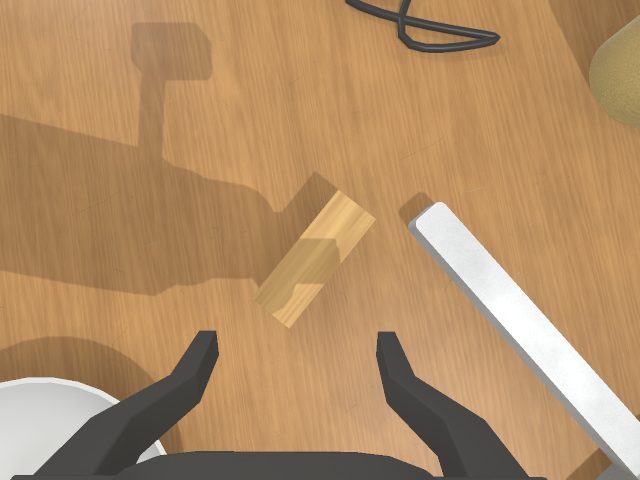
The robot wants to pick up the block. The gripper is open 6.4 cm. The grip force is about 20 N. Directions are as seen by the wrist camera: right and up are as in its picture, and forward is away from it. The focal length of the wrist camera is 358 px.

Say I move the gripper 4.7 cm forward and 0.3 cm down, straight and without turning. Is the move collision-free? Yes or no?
Yes

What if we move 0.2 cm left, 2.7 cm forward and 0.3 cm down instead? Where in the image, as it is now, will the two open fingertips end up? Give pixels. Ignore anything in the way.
[230, 333] and [364, 333]

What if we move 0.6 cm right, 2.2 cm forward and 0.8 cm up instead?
[244, 311] and [382, 312]
